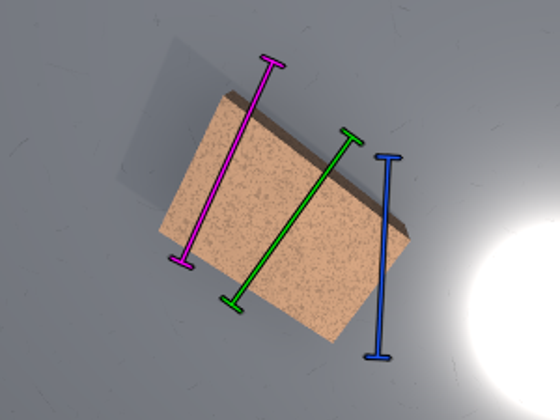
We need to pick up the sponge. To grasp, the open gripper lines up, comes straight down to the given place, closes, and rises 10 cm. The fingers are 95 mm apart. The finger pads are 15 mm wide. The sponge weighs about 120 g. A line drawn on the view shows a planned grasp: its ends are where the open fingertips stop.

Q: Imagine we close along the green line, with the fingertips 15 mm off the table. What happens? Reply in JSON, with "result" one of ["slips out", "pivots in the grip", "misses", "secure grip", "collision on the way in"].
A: {"result": "secure grip"}
